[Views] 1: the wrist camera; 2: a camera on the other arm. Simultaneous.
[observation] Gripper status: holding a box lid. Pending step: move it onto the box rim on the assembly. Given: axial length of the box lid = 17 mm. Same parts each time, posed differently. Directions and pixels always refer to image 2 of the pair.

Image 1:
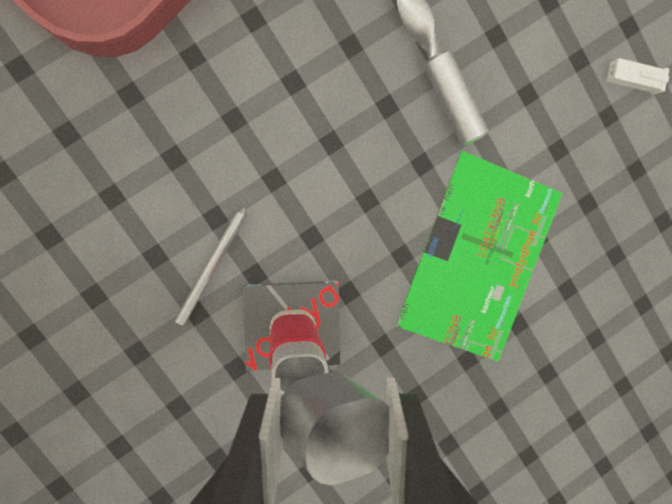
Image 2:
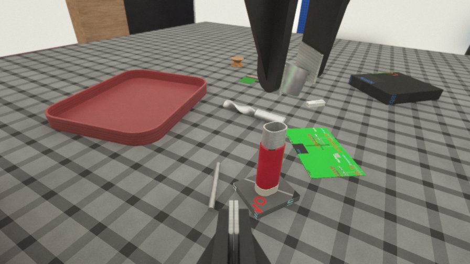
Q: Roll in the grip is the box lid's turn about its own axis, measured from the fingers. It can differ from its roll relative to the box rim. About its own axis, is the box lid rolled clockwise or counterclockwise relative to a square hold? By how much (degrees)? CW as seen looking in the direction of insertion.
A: 0 degrees

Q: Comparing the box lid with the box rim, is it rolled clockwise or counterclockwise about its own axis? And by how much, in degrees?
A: Clockwise, 1 degree

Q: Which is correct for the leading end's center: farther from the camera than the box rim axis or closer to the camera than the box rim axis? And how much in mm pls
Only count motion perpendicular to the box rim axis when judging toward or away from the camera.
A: Farther, 2.5 mm

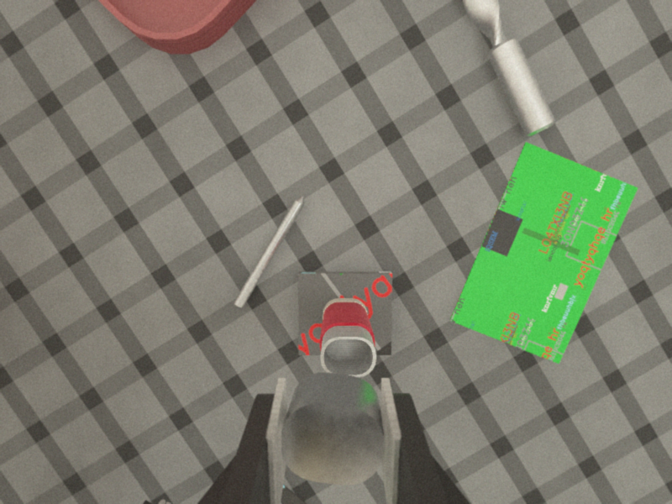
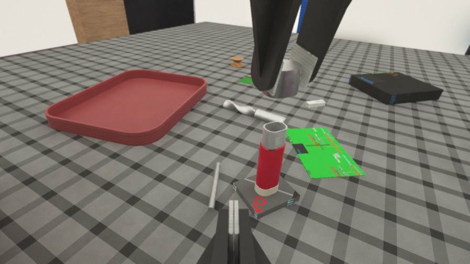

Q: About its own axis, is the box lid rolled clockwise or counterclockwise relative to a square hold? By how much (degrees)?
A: Clockwise, 7 degrees

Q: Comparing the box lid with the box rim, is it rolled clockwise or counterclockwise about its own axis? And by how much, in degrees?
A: Clockwise, 7 degrees

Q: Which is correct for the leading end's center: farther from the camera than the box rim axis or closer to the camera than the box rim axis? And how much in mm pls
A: Closer, 5.2 mm

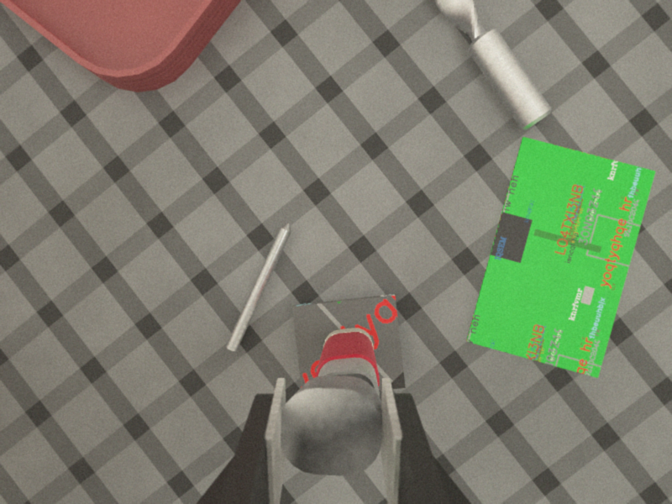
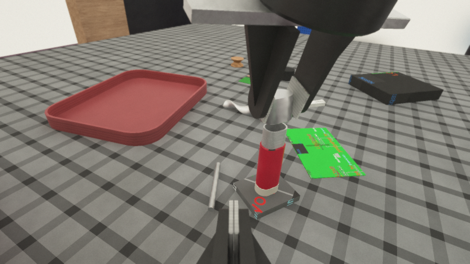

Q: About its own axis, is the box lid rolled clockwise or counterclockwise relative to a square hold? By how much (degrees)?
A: Clockwise, 1 degree

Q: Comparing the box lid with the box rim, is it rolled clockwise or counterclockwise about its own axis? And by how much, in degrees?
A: Clockwise, 7 degrees

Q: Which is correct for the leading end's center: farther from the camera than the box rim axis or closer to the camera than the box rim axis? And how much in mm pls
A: Closer, 2.5 mm

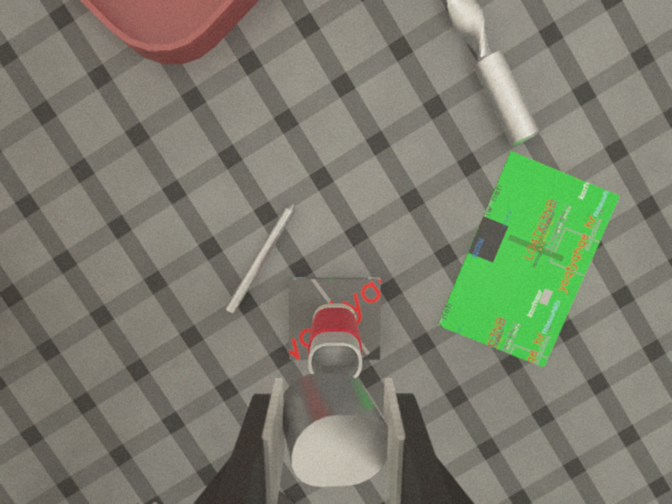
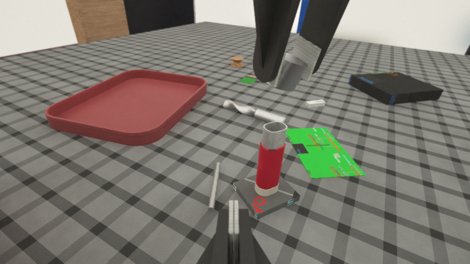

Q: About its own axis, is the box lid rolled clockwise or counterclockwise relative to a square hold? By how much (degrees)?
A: Clockwise, 11 degrees

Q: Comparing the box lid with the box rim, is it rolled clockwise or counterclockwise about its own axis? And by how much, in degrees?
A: Clockwise, 10 degrees

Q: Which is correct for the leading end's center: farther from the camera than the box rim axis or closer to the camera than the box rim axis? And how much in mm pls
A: Closer, 1.8 mm

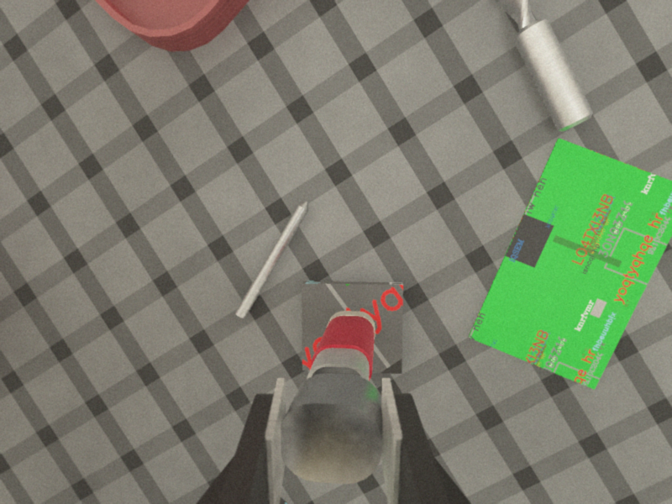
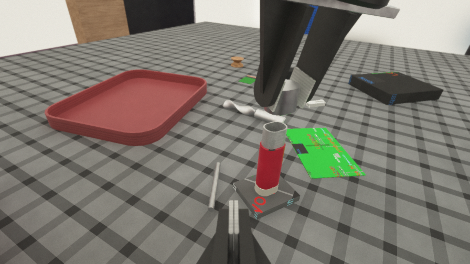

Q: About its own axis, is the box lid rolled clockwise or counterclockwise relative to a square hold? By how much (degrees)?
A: 0 degrees

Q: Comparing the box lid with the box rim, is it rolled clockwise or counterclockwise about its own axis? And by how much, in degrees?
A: 0 degrees

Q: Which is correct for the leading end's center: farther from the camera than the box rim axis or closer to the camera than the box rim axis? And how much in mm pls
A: Farther, 1.3 mm

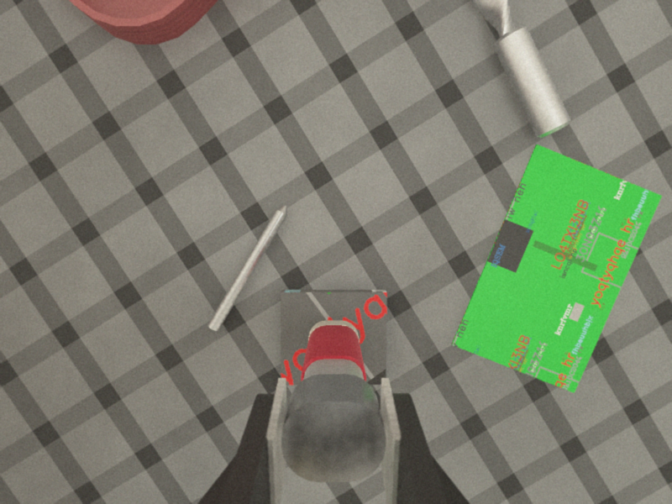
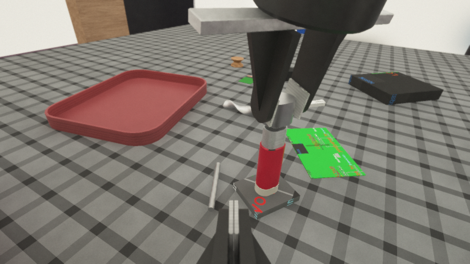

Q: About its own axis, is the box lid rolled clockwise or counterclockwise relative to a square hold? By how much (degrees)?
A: 0 degrees

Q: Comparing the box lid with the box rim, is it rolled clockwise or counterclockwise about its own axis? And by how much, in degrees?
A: 0 degrees

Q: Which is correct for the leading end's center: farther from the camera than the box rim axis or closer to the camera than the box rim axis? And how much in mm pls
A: 0.0 mm
